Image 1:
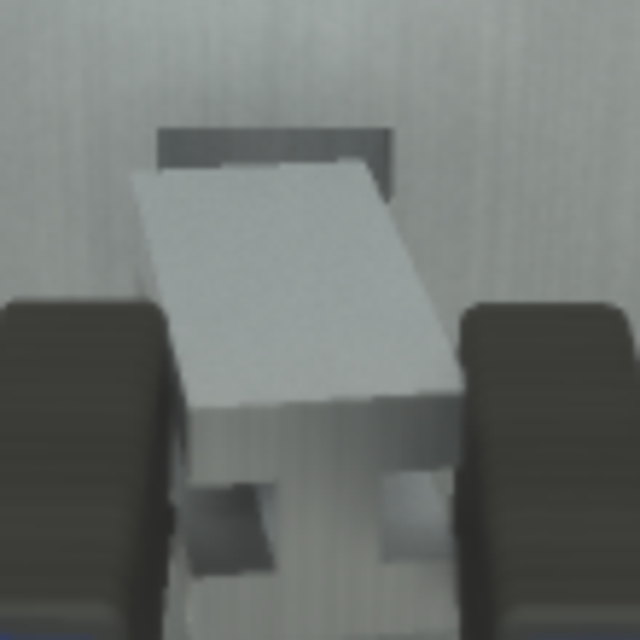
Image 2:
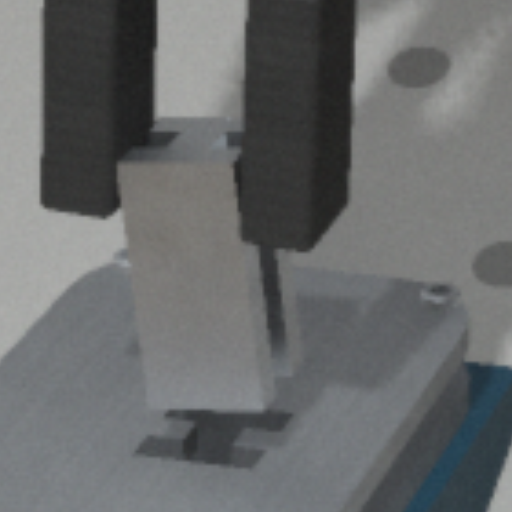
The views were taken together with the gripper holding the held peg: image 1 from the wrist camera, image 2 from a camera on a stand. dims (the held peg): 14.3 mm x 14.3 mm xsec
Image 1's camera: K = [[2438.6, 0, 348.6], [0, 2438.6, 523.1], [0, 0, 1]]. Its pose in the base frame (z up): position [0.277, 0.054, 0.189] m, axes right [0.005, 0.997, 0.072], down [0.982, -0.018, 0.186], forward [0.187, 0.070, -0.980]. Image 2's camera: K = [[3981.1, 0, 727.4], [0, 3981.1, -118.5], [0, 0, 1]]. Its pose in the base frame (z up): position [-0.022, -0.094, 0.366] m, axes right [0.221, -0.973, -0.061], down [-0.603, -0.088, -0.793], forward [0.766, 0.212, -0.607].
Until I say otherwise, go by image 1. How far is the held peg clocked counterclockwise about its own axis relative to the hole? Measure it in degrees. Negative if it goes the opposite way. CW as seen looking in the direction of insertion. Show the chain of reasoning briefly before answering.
Across its tip, its midline runs from (133, 280) to (361, 267)
Matched to the hole, that would run from (133, 279) to (361, 267)
So it's rolled about 0°
Final answer: 0
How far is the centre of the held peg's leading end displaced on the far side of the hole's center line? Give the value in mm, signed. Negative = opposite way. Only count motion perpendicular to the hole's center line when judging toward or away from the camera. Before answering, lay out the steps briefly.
Image 1: tip at (248, 273), hole at (275, 238)
Image 2: tip at (226, 384), hole at (214, 433)
Let g be the gap along the axis, d the offset away from image 1's camera, and s the offset to the right in image 1
s ≈ -1.9 mm
In image 1 it looks 2.0 mm out along the axis: 0.39 g + 0.92 d + 0.01 s = 2.0
In image 2 it looks 5.7 mm out along the axis: 0.89 g + 0.43 d + 0.12 s = 5.7
Solving: g = 7.0 mm, d = -0.8 mm
Final answer: -0.8
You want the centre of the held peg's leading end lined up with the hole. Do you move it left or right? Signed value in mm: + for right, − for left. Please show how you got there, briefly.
Tip at (248, 273), hole at (275, 238)
Gap along the axis ≈ 7.0 mm
Pushed straight in, it lands at (244, 229)
Its miss has a component of 29.4 px left
Scale that way ≈ 15.42 px/mm
Offset = 29.4 / 15.42 = 1.9 mm
Final answer: 1.9
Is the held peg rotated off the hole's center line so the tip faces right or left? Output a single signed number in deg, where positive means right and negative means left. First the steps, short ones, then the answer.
Tip at (248, 273)
30 mm back along its center line: (326, 513)
If it were straight, that would be at (268, 508)
The difference has a component of 57.0 px right
At about 19.34 px/mm, that's 57.0 / 19.34 = 2.9 mm
Its back end leans asin(2.9 / 30) = 6° that way, so its tip points left
Final answer: -6
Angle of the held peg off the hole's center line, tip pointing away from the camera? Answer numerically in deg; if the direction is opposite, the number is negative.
-1
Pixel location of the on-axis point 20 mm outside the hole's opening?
(290, 373)
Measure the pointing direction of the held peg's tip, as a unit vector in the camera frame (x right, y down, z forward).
[-0.17, -0.50, 0.85]
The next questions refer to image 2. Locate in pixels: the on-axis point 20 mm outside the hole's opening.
(209, 280)
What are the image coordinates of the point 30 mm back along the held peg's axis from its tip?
(196, 147)
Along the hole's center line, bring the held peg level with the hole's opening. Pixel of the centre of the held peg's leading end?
(228, 437)
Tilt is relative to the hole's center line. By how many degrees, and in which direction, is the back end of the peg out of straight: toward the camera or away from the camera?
3°, away from the camera
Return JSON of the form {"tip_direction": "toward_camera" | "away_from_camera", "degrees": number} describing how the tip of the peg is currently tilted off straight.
{"tip_direction": "toward_camera", "degrees": 3}
